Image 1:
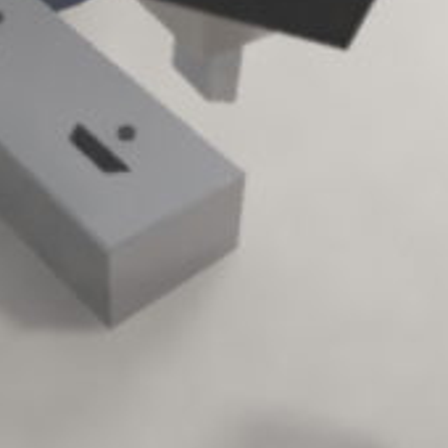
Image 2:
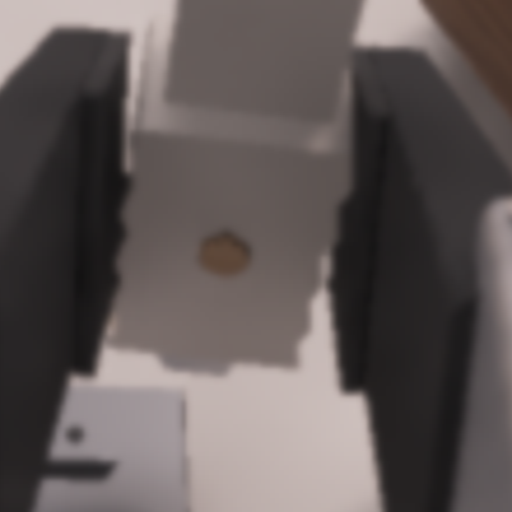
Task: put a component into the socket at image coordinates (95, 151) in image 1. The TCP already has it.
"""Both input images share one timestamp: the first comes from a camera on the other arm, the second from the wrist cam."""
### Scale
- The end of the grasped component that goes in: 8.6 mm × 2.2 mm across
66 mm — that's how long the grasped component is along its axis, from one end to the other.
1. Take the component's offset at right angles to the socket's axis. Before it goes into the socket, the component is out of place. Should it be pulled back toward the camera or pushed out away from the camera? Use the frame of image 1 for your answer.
Pushed out
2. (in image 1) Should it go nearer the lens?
No
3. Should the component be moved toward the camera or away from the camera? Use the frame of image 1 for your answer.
away from the camera
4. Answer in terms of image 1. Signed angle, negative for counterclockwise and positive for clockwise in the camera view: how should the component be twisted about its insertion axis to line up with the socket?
-6°
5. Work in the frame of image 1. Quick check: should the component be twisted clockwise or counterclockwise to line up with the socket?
counterclockwise
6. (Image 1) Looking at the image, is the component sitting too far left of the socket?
No
